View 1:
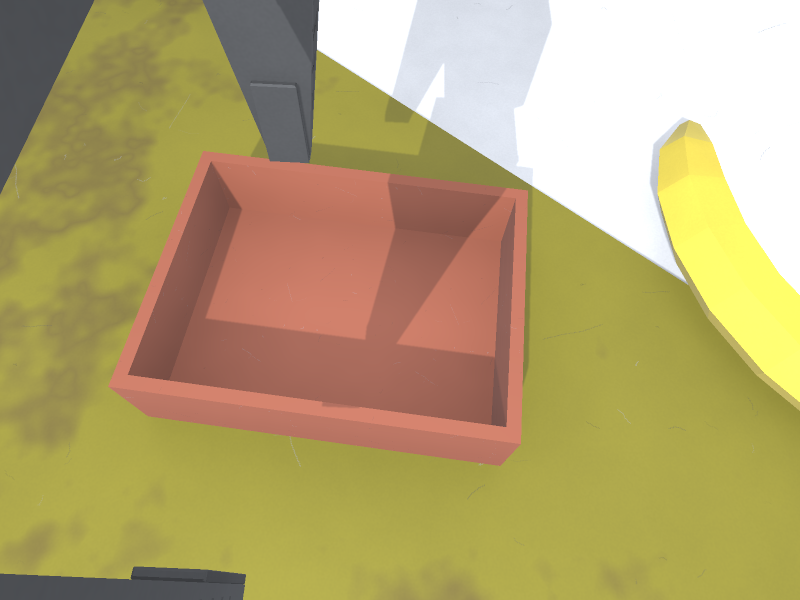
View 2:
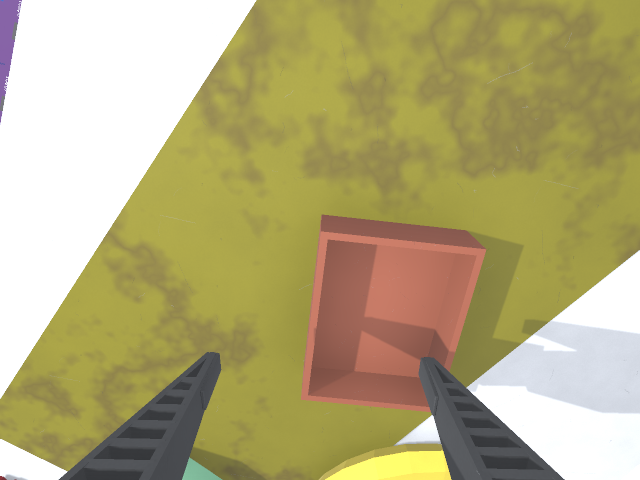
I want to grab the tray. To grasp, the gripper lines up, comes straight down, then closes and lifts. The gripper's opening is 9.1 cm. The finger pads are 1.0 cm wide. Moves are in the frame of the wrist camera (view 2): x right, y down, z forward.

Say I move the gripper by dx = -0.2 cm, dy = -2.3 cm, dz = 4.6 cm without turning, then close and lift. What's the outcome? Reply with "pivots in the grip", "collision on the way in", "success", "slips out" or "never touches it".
success

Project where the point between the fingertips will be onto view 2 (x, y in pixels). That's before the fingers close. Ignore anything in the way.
[316, 297]

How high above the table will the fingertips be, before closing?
1.8 cm

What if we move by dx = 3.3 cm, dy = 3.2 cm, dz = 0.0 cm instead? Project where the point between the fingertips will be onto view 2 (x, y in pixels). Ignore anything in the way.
[391, 432]

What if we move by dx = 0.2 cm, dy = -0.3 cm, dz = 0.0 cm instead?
[324, 357]

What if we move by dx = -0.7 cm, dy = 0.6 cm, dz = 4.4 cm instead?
[308, 347]

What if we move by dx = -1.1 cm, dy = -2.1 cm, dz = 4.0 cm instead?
[301, 303]
